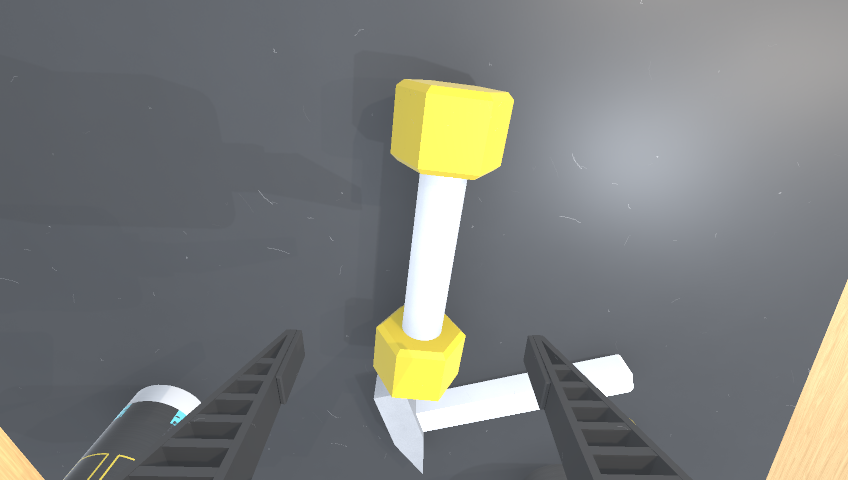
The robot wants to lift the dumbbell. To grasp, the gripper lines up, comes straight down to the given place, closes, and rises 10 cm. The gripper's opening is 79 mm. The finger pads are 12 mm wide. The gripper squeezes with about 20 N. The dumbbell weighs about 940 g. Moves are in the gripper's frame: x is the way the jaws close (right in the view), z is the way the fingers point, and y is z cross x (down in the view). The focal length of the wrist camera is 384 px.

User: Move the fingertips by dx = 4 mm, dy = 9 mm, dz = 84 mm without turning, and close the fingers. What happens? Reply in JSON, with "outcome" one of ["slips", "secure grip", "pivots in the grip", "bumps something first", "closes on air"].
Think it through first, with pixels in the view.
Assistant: Open fingertips: (354, 255) and (493, 259)
Their height above the table: 19 mm
Way in: clear.
The fingers overlap it by 16 mm from their tips.
Width at the pads: 24 mm
Once gripped, the pads press on it about 5° from head-on.
Weight: about 940 g
Center of mass: (432, 254), 4 mm horizontally from the middle of where it's gripped
The pads can hold that.
Answer: {"outcome": "secure grip"}

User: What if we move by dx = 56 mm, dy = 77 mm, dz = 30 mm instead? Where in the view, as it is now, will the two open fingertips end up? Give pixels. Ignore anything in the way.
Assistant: (445, 424) and (598, 427)

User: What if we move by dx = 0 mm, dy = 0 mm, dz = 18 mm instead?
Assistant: (316, 312) and (514, 317)

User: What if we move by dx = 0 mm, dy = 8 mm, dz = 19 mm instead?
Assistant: (318, 327) and (511, 332)
